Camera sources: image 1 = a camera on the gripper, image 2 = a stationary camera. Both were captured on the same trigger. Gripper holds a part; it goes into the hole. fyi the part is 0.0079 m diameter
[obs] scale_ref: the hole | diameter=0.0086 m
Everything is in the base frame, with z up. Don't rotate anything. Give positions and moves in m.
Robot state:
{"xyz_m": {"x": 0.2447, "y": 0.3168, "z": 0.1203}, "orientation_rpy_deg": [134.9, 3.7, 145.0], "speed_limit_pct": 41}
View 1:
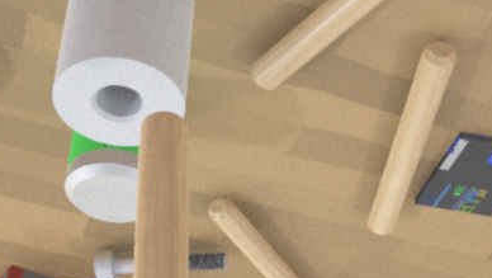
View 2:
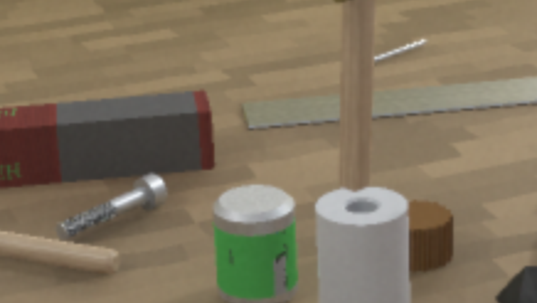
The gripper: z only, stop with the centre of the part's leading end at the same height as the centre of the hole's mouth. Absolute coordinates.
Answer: {"x": 0.2447, "y": 0.3168, "z": 0.1093}
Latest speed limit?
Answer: 41%
